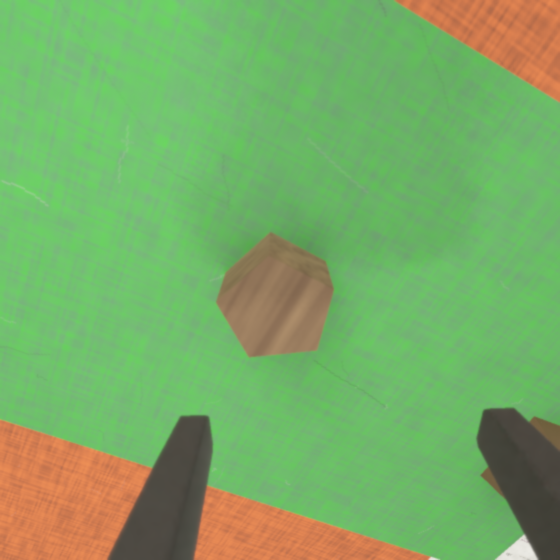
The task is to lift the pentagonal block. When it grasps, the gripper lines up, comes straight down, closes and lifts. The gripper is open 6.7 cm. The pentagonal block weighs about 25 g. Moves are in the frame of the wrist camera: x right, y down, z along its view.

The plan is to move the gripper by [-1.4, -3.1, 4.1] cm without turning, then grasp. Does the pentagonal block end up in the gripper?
No

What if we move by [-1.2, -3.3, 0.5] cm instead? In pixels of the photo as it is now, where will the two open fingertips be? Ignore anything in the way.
[169, 299] and [423, 291]

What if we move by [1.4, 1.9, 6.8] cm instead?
[271, 414] and [429, 410]

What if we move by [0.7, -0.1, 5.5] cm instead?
[253, 374] and [424, 370]
